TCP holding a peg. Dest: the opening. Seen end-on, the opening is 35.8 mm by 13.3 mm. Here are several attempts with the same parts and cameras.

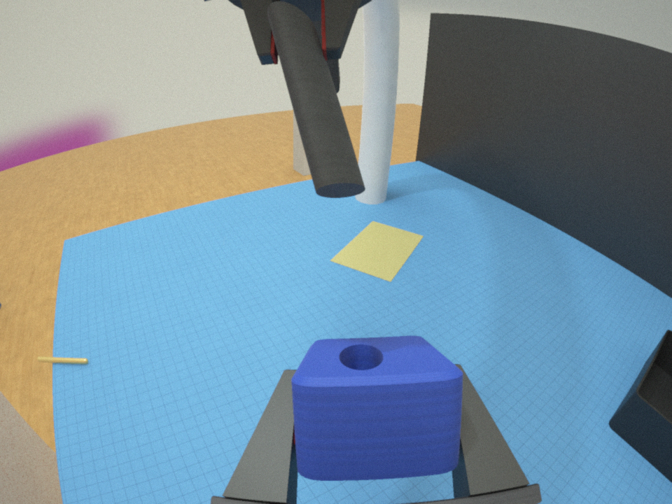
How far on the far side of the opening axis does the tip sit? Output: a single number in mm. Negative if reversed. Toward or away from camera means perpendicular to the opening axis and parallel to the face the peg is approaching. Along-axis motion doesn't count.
6
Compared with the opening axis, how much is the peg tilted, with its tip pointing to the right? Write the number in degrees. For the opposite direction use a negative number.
13
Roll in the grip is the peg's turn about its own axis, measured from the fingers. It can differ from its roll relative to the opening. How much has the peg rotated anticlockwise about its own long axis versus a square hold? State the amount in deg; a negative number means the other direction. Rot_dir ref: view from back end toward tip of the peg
-16
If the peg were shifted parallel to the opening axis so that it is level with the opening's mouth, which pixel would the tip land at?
(347, 351)

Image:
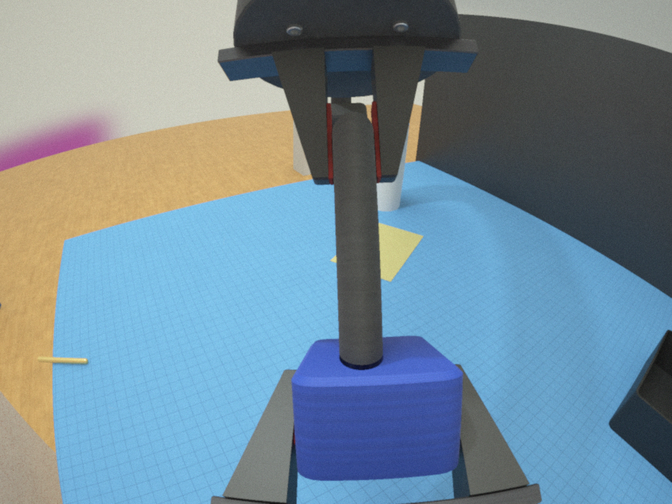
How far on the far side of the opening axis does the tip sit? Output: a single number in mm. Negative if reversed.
0
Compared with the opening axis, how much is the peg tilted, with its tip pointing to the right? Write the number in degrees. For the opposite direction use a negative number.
0
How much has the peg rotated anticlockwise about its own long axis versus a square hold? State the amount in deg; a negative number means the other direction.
0
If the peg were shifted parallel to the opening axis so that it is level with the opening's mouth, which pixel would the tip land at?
(360, 355)

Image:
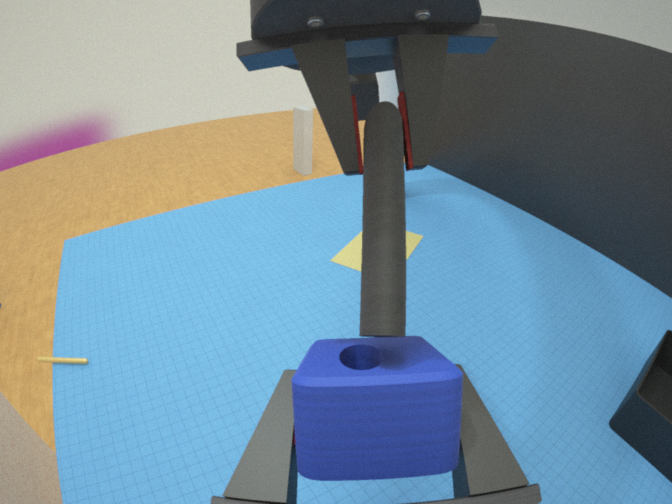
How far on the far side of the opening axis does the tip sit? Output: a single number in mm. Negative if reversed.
-4
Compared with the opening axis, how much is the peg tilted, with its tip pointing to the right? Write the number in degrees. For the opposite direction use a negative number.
-3
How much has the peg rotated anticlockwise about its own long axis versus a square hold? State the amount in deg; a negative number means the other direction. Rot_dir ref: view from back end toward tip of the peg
1
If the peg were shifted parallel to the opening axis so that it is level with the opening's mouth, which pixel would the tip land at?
(382, 358)

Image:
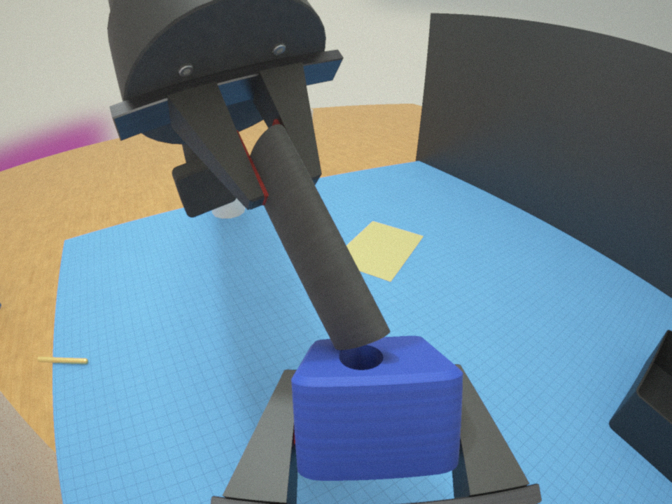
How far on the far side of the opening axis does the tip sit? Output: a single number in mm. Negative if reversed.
2
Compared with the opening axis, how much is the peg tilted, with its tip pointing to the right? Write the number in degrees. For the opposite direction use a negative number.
25
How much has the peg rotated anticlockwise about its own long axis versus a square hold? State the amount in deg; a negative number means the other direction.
0
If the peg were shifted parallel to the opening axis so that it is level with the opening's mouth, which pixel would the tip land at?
(360, 353)

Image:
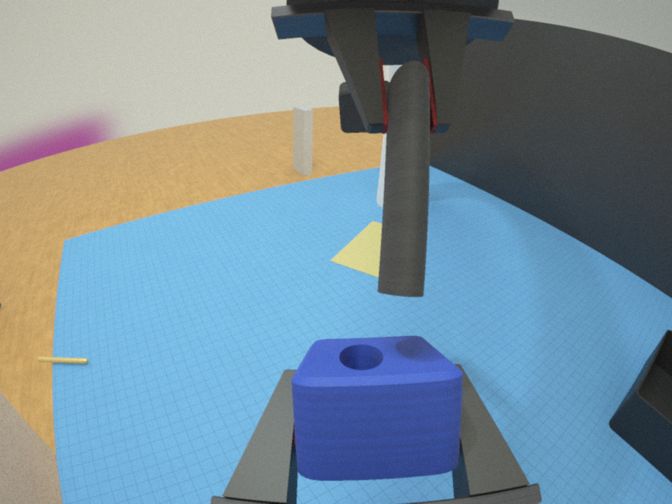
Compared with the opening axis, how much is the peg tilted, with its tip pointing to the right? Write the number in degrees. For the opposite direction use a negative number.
-6
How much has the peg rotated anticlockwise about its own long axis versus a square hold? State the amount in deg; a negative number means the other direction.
0
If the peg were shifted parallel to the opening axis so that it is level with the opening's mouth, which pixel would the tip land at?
(400, 353)

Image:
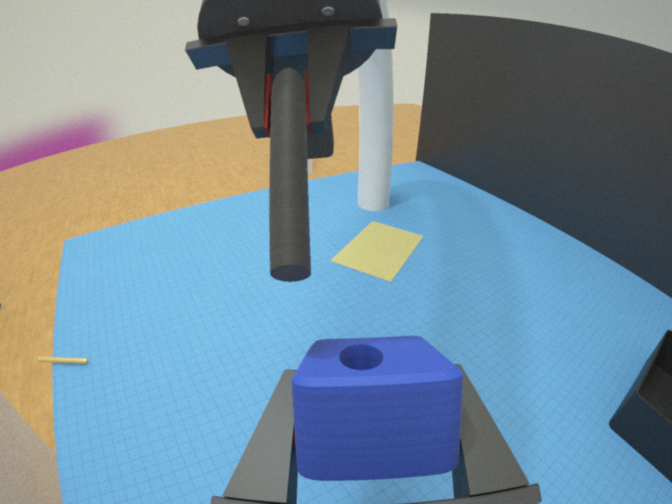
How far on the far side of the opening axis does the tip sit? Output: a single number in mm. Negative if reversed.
7
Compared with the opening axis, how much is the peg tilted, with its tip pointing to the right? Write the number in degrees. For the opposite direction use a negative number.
1
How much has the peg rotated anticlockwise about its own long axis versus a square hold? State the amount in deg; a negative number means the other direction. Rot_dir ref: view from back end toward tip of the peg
8
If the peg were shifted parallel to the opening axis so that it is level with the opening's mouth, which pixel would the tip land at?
(293, 353)
